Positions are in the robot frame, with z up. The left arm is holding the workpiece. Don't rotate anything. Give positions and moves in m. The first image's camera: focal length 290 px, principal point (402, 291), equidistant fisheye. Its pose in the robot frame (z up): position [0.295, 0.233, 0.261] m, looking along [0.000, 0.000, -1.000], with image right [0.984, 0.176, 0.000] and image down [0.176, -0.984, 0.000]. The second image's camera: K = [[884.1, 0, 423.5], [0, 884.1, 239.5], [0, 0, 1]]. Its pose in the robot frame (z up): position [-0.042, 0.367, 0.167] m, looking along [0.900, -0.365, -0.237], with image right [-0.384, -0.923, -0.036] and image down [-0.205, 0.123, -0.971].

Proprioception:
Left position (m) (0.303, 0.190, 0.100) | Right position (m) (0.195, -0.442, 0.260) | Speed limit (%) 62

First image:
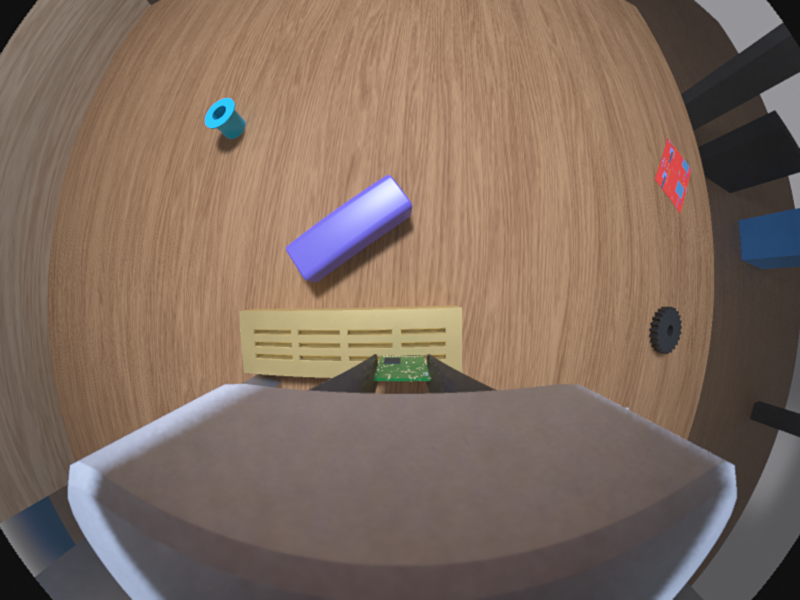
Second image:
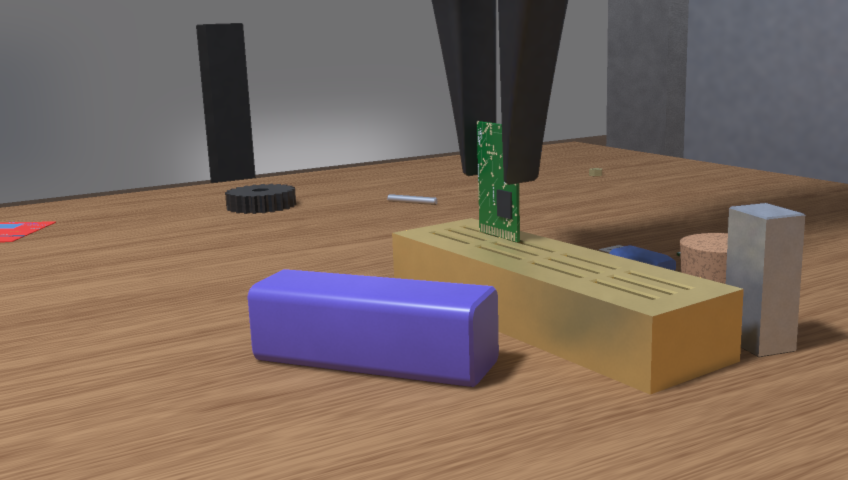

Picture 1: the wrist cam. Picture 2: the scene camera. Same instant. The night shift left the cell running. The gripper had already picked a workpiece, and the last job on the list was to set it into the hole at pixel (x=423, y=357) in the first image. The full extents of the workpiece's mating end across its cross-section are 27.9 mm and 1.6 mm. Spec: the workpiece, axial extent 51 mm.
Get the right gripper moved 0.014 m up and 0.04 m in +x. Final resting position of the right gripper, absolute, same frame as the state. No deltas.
(0.235, -0.442, 0.274)
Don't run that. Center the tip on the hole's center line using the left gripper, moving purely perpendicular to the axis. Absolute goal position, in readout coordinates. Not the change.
(0.317, 0.192, 0.100)
